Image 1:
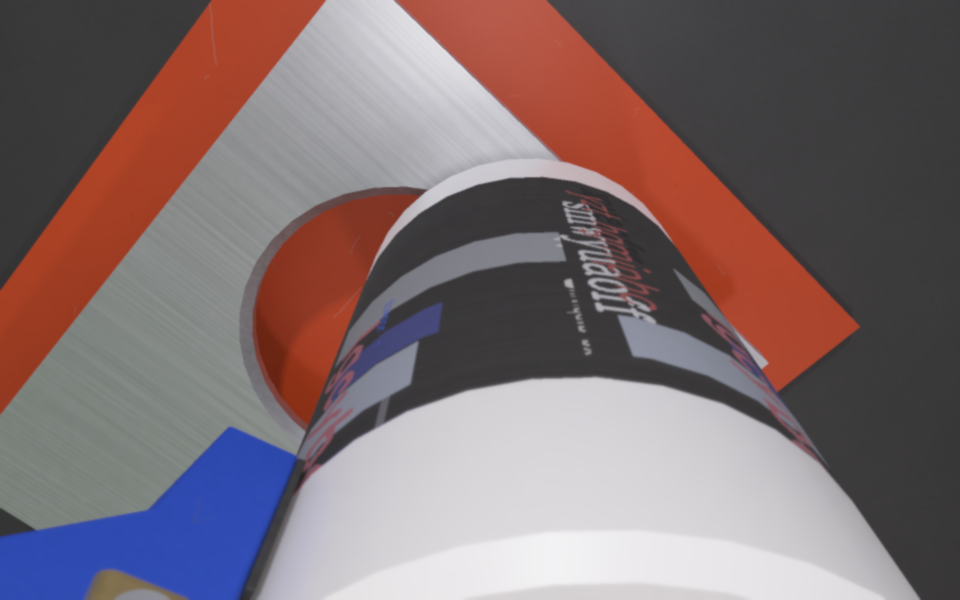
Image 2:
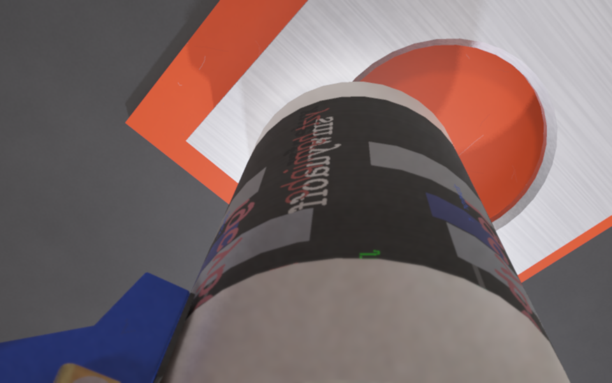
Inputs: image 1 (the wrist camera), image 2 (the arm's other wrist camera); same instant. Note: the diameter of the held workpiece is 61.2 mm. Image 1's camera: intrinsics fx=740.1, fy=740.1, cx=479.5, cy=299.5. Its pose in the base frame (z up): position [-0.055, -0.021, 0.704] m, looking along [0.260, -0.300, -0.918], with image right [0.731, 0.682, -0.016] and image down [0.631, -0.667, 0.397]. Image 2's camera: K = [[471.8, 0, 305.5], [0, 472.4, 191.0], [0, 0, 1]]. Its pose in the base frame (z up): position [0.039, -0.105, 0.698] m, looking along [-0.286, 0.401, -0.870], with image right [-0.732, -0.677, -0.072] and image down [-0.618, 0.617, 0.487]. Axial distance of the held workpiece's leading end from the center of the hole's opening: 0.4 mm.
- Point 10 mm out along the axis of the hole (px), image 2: (442, 172)
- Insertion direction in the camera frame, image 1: [0.02, -0.40, 0.92]
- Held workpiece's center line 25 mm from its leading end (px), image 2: (352, 225)
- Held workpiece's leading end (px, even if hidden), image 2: (351, 180)

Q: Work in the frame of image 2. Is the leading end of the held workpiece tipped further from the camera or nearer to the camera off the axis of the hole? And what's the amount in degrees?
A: 0°

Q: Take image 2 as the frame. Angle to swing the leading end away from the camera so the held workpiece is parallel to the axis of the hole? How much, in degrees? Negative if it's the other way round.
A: 0

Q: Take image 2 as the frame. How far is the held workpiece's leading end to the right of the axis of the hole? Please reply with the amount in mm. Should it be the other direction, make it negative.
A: -25.3

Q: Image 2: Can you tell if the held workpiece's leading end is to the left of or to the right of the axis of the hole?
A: Left
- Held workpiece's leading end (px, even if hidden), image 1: (524, 311)

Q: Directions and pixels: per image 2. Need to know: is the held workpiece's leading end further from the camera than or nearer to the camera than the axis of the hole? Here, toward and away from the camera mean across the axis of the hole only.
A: Further

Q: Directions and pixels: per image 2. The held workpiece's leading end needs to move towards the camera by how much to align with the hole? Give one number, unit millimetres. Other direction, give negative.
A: 2.0
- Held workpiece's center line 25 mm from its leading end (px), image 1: (531, 374)
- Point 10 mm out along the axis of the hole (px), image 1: (398, 371)
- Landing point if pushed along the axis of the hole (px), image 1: (524, 310)
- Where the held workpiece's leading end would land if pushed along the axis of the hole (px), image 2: (351, 179)
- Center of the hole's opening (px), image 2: (435, 156)
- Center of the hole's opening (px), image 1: (404, 347)
